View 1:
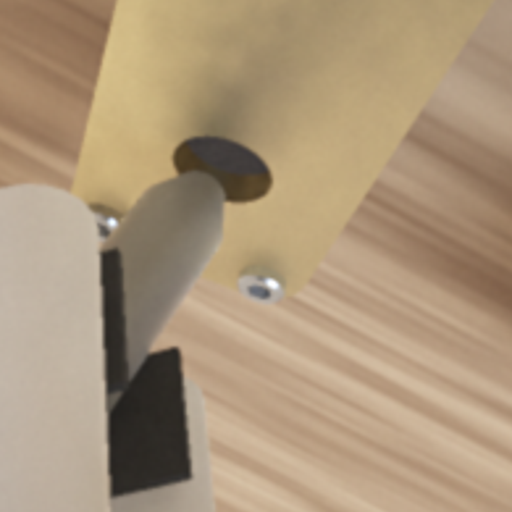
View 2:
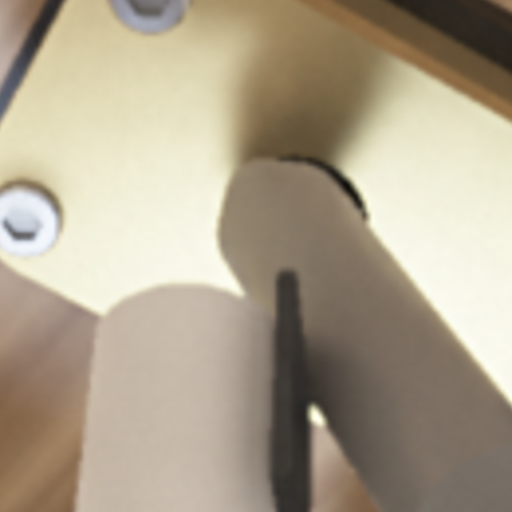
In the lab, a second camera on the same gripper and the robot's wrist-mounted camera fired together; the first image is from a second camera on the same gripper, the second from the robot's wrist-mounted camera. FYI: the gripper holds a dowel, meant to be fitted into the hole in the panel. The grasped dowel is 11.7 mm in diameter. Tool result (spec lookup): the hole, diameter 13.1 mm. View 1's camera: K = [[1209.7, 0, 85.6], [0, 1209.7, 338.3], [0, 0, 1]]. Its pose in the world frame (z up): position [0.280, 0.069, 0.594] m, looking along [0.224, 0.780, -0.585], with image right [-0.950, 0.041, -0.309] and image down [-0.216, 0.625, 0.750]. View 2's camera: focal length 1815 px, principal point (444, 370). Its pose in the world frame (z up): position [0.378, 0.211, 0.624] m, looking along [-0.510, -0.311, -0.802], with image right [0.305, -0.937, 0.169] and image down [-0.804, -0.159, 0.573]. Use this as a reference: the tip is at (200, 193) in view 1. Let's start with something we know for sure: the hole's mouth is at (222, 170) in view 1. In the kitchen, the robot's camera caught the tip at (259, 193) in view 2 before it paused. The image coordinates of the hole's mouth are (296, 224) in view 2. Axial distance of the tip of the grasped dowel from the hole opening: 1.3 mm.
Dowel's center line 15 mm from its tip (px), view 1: (153, 257)
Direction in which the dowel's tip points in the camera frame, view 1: [0.44, -0.60, 0.67]
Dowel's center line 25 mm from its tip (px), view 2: (351, 324)
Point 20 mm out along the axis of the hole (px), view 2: (284, 333)
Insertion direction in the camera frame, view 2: [-0.02, -0.50, 0.86]
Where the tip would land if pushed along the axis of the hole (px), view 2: (260, 187)
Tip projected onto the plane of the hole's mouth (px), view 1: (203, 185)
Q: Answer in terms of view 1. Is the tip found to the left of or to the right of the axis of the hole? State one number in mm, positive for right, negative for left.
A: -2
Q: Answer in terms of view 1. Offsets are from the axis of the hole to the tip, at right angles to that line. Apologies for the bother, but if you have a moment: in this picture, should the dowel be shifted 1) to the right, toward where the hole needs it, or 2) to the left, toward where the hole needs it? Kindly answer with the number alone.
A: 1
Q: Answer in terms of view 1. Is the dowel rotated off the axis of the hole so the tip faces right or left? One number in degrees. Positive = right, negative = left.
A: 10
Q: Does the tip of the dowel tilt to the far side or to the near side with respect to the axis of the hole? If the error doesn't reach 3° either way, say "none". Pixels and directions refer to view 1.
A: Far side
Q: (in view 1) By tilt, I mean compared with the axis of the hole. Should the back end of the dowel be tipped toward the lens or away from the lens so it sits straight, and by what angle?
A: Away from the lens, 18°
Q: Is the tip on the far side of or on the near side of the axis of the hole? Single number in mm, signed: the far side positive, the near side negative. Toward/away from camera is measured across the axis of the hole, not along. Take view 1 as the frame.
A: 4
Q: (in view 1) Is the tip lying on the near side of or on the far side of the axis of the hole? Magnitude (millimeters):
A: 4 mm to the far side
